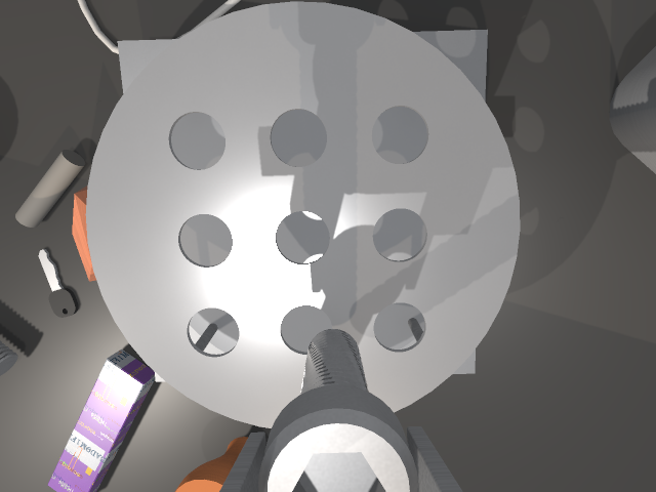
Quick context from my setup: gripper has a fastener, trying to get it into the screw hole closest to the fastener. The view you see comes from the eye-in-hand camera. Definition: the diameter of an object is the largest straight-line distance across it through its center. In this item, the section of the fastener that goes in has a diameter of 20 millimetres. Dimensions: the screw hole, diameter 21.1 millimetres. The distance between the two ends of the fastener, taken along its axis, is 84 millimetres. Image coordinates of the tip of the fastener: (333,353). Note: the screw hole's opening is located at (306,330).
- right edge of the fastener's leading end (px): (356,354)
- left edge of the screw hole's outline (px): (280,329)
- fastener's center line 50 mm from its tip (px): (335,412)
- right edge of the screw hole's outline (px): (332,331)
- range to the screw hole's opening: 18.0 cm
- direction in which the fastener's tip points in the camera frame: [0.00, -0.07, 1.00]
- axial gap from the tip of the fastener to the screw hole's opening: 11.0 mm
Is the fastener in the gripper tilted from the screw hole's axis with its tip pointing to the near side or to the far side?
far side
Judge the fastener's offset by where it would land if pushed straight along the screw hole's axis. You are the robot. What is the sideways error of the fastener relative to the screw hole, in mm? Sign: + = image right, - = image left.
+10.9 mm
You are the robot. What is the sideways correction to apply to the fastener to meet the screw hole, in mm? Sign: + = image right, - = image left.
-10.9 mm
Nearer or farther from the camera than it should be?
farther
